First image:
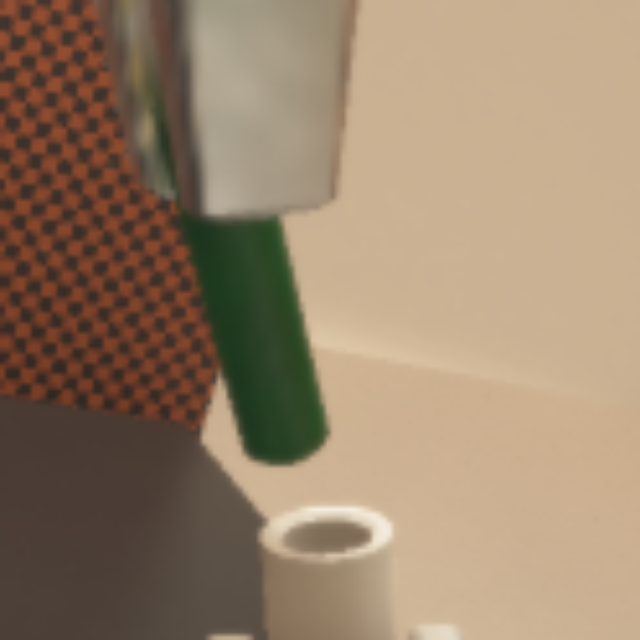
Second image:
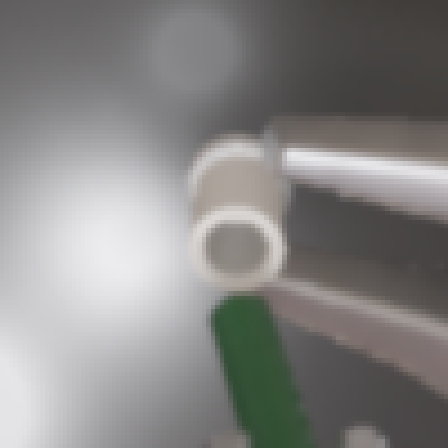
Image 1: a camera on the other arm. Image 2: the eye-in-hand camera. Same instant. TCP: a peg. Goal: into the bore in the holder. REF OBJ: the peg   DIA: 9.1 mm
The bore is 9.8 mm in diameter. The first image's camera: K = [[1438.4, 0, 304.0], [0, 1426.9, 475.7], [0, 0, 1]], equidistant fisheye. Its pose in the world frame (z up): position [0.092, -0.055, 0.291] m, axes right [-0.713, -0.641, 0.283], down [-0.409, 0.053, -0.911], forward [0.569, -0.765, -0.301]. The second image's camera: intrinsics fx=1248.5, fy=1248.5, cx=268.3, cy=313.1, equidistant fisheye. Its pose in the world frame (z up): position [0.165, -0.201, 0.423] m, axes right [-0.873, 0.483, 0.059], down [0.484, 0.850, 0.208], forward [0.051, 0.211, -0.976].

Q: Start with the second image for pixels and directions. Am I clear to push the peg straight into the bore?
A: Not yet. Tilt the peg's rear end 13° to the left and 13° nearer to the camera, pivoting on its leading end. Move the peg 0.06 cm to the left and 0.38 cm nearer to the camera. Then slide it straight in.
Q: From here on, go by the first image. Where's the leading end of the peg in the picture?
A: [287, 445]
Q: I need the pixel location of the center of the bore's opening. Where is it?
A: [326, 532]
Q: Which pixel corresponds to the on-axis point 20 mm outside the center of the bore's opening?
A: [316, 352]
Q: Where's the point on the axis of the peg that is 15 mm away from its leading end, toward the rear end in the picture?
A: [257, 325]
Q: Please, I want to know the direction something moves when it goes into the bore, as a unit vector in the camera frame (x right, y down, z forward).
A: [0.06, 0.93, 0.37]
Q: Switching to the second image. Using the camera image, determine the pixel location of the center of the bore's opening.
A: [235, 250]
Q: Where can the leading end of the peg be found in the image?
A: [238, 310]
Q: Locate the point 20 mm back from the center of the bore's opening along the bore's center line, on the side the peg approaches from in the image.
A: [233, 322]
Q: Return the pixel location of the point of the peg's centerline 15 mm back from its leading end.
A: [262, 387]
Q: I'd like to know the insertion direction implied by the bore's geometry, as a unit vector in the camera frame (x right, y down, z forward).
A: [-0.01, -0.53, 0.85]
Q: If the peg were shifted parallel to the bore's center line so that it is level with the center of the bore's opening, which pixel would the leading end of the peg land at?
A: [239, 272]
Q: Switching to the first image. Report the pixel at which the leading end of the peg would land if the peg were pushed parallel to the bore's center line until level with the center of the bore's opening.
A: [293, 540]
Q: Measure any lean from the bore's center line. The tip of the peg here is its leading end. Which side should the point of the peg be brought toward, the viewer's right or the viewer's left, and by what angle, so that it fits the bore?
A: The viewer's left, 8°
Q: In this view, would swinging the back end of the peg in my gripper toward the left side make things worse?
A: Yes
